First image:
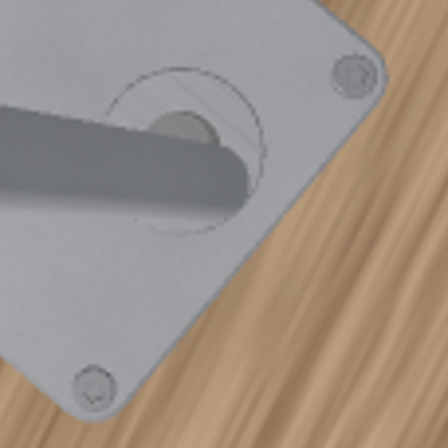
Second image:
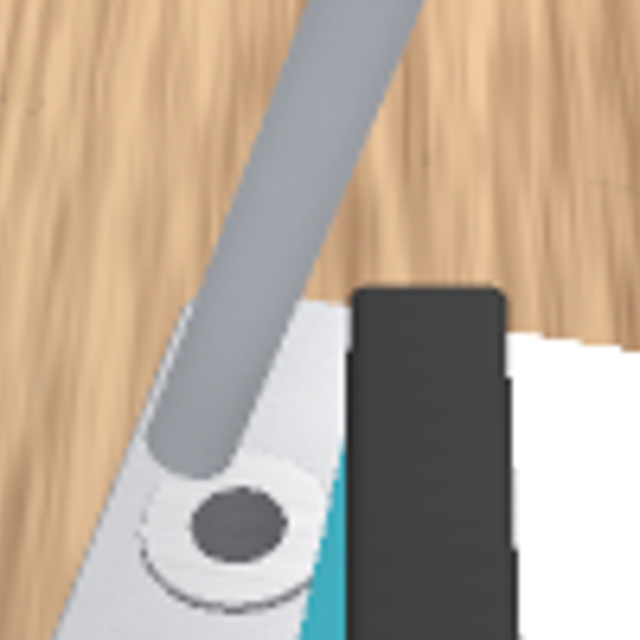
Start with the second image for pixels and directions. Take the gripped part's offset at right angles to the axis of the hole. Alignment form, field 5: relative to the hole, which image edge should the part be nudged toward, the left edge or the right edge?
Right edge

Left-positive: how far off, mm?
4.8 mm

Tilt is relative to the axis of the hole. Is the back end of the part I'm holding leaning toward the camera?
No.

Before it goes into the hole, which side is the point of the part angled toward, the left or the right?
It's angled toward the left.

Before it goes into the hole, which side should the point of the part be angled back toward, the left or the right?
It should be angled back toward the right.

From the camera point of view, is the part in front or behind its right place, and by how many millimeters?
Behind, 2.9 mm

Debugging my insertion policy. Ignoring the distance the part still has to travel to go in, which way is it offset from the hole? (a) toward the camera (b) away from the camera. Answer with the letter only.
b
